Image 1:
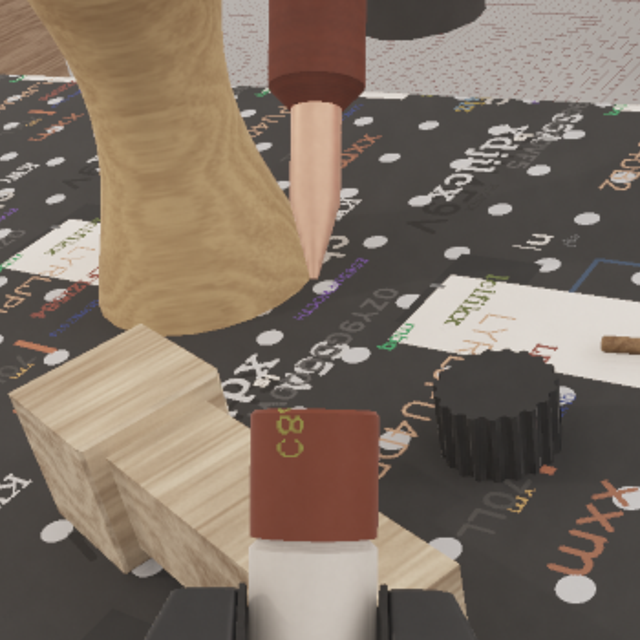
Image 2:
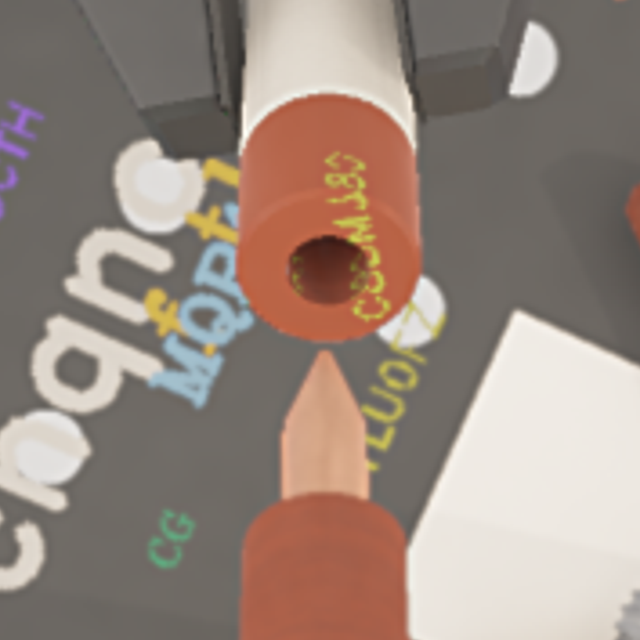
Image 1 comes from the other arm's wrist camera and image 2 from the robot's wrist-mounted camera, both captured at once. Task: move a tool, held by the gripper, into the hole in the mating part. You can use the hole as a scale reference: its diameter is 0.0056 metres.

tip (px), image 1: (314, 278)
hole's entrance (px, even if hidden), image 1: (315, 411)
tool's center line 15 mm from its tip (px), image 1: (316, 115)
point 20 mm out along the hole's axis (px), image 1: (317, 200)
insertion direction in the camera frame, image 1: [-0.01, 1.00, 0.01]
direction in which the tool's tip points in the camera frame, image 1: [-0.01, 1.00, 0.01]
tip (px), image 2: (324, 354)
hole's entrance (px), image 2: (328, 270)
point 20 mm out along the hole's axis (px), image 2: (329, 471)
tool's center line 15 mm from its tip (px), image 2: (325, 521)
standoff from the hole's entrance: 12.2 mm
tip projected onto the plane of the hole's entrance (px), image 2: (324, 238)
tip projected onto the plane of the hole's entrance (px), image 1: (312, 410)
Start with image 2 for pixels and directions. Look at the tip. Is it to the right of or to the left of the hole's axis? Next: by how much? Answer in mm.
0.2 mm left
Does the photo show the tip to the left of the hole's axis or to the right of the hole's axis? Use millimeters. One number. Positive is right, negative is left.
-0.2
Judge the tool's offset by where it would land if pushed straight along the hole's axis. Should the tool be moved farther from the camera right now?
Yes
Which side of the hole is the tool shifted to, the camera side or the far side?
The camera side, 2.5 mm.
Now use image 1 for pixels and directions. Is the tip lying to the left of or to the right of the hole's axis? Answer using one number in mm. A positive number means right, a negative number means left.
-0.3
